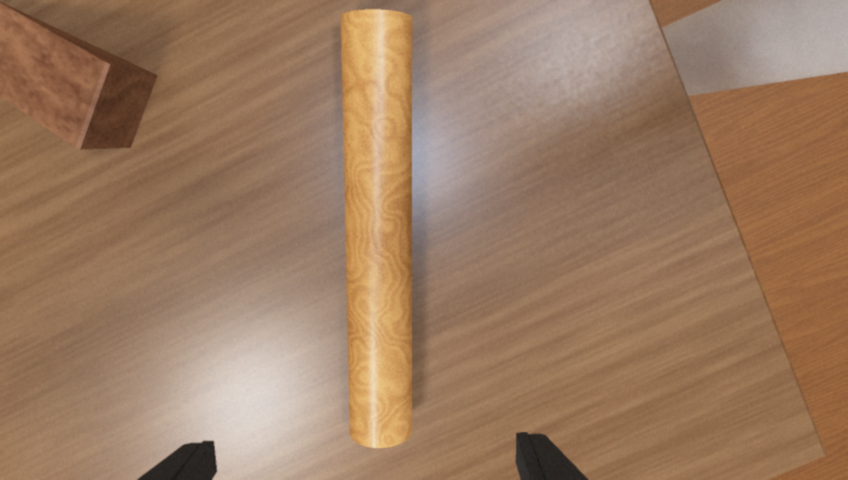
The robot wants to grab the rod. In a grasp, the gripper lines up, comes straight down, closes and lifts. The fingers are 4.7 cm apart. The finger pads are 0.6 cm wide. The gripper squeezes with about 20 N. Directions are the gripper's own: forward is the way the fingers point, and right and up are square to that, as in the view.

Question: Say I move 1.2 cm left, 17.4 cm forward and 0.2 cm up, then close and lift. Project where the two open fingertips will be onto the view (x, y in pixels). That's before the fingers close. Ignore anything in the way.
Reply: [326, 240] and [427, 237]

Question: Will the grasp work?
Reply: Yes.

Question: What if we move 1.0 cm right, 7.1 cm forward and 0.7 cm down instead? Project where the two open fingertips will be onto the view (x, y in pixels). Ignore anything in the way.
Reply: [344, 336] and [509, 331]

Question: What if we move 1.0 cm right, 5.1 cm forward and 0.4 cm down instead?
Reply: [333, 352] and [522, 347]

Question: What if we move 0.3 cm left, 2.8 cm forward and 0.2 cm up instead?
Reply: [250, 368] and [478, 362]

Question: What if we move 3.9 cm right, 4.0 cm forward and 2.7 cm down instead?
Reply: [453, 458] and [651, 452]
